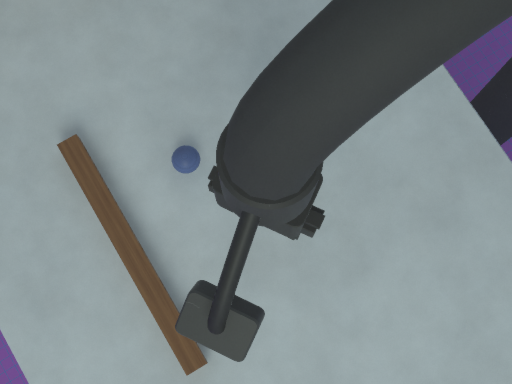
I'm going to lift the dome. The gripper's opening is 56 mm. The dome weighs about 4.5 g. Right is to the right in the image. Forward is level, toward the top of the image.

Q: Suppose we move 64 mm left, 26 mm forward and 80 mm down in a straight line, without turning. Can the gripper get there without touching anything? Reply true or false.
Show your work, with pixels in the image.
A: Path of the gripper's tip: (264, 215) to (204, 203)
Height above the table: 61 mm to -18 mm
After 81 mm, a finger hits the table at (188, 203).
Answer: false
